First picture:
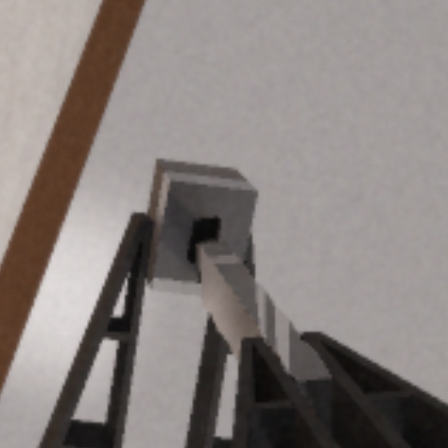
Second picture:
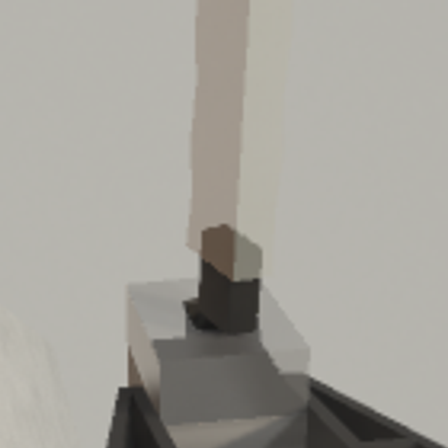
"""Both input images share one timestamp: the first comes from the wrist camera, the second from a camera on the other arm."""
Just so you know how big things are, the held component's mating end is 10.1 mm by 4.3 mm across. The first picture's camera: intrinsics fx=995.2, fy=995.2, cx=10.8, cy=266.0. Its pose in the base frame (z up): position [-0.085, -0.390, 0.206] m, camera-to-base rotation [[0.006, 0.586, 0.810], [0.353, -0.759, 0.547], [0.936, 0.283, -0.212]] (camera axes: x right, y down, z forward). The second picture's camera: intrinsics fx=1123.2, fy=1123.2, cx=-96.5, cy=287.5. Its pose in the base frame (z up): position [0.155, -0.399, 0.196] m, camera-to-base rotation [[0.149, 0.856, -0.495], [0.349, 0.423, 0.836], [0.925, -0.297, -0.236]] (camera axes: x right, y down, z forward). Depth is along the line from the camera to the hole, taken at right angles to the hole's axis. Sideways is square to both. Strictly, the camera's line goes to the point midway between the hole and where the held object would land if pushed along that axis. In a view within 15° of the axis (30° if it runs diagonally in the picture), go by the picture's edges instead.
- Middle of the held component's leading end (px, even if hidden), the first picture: x=205, y=260
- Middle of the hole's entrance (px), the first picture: x=203, y=241
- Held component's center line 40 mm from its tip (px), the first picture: x=251, y=326
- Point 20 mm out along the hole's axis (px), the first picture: x=220, y=269
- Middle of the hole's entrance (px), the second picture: x=210, y=313
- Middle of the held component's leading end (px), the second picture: x=225, y=319
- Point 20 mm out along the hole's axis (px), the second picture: x=211, y=176
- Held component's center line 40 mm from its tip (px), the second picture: x=242, y=19
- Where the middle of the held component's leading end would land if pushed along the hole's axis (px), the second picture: x=225, y=325
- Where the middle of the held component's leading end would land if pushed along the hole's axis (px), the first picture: x=204, y=259
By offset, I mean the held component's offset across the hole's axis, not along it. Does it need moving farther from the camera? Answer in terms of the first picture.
No.
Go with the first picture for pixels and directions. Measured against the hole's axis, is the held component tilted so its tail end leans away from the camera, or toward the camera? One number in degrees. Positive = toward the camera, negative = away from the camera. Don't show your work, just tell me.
-2
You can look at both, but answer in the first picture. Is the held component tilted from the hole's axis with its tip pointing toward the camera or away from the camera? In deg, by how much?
Toward, 2°
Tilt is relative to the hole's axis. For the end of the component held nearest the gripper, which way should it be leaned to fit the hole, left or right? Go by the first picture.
left
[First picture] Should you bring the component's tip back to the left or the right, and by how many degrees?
The right, 2°
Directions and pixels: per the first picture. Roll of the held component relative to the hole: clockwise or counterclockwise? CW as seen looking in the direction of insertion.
Counterclockwise
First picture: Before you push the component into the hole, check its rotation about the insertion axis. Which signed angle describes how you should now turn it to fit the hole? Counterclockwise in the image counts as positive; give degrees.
-13°
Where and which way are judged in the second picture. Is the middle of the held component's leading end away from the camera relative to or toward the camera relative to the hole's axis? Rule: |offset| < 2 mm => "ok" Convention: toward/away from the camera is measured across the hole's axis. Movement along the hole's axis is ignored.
Toward
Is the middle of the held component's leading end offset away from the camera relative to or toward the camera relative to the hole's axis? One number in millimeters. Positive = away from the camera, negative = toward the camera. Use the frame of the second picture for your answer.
-4
